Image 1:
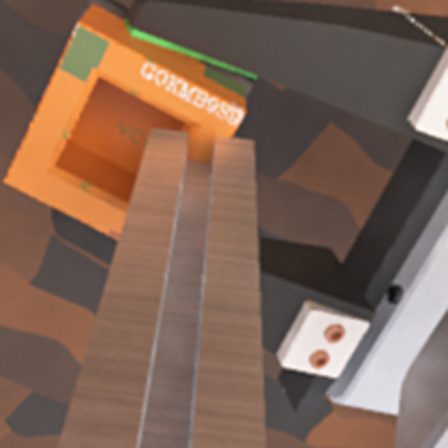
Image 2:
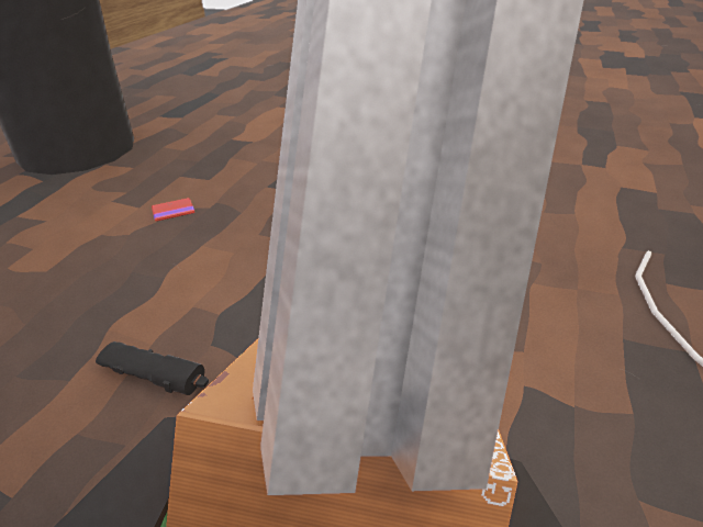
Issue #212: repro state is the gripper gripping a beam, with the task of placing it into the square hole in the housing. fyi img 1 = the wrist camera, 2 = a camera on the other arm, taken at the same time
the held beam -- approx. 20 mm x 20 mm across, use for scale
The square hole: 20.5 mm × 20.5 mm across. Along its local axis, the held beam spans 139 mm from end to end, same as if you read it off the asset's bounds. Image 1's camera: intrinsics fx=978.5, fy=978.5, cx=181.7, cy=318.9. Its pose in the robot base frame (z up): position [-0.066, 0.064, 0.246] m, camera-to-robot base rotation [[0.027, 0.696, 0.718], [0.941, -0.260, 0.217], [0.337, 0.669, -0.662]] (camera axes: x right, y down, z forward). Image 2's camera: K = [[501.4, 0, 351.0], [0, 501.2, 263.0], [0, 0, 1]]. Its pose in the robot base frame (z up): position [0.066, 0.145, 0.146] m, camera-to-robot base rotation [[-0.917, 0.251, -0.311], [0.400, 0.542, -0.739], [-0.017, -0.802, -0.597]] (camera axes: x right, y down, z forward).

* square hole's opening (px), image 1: (121, 148)
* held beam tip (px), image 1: (196, 183)
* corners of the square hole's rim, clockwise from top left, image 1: (97, 77), (192, 128), (144, 215), (52, 168)
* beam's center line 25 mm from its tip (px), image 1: (190, 229)
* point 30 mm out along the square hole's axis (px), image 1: (102, 201)
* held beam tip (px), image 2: (354, 433)
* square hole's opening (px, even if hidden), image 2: (359, 380)
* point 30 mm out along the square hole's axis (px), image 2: (392, 160)
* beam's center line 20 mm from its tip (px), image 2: (382, 246)
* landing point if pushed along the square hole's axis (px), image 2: (353, 438)
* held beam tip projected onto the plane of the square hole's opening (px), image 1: (196, 182)

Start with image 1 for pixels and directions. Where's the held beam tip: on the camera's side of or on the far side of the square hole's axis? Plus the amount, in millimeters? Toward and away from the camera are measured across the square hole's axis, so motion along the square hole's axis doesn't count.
3.0 mm to the far side

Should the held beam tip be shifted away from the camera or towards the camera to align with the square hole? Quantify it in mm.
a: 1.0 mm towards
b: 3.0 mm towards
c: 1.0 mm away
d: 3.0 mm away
b

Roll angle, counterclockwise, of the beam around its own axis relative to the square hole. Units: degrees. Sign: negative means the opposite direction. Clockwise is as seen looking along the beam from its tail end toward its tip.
21

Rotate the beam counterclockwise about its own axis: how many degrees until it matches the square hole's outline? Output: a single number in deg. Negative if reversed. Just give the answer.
-21

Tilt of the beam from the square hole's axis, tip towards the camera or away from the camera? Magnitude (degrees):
0°
